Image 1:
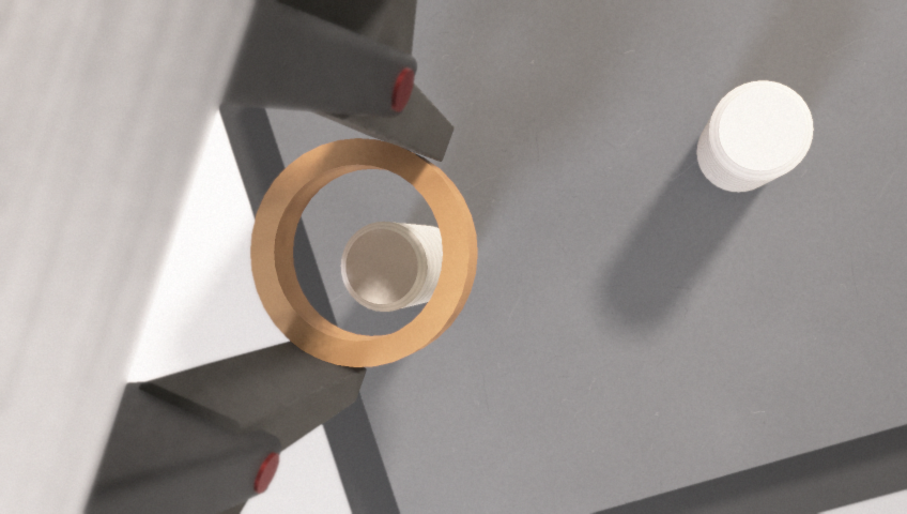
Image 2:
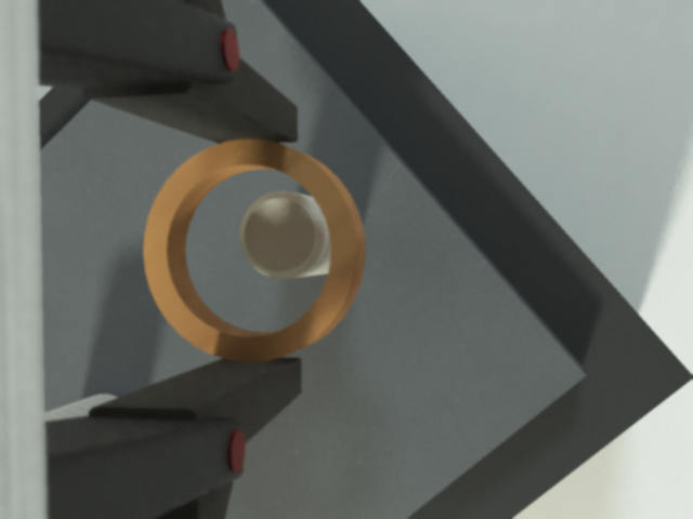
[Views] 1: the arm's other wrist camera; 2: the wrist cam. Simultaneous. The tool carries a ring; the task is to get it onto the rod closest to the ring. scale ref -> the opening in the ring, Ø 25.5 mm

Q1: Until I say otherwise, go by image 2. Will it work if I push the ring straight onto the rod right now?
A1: Yes. It's lined up and straight, so push it straight on.
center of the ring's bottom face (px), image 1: (371, 252)
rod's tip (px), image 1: (381, 266)
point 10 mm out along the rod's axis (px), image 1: (362, 268)
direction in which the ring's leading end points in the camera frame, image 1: [0.20, -0.02, 0.98]
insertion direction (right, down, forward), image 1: [0.21, -0.01, 0.98]
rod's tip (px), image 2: (279, 234)
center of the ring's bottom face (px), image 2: (262, 250)
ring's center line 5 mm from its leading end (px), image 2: (251, 250)
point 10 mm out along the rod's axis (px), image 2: (260, 234)
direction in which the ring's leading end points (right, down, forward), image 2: [0.21, -0.01, 0.98]
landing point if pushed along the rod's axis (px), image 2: (278, 250)
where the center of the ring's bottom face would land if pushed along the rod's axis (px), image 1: (387, 252)
